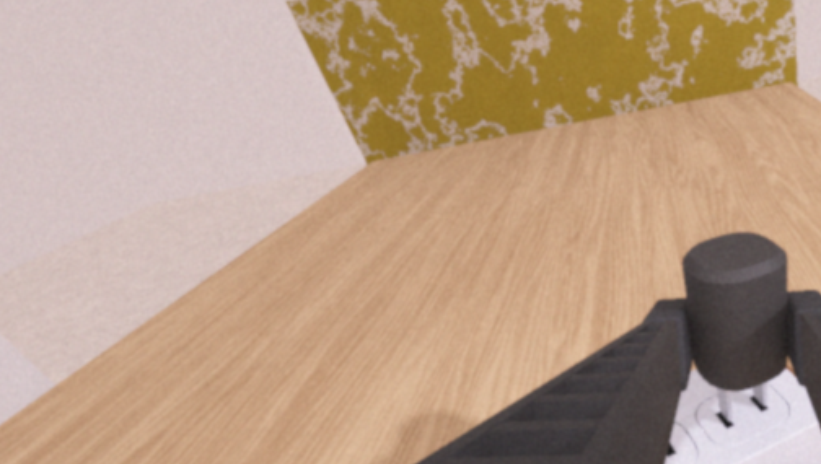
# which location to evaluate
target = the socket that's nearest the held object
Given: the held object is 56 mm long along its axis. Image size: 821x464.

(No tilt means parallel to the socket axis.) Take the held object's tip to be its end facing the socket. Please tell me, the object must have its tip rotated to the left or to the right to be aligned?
To the right.
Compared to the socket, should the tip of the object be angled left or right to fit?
Right.
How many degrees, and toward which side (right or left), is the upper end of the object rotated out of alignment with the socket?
3° to the right
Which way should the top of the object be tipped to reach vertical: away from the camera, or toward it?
toward
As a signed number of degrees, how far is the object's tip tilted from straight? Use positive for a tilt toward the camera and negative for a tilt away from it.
+2°
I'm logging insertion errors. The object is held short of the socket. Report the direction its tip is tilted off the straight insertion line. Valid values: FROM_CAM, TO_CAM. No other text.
TO_CAM
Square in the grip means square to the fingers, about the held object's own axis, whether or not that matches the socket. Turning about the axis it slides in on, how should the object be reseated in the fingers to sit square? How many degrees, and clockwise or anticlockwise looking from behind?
28 degrees clockwise
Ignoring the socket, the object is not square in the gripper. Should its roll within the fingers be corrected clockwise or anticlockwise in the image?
Clockwise
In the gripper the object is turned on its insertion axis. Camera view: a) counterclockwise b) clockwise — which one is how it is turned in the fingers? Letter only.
a
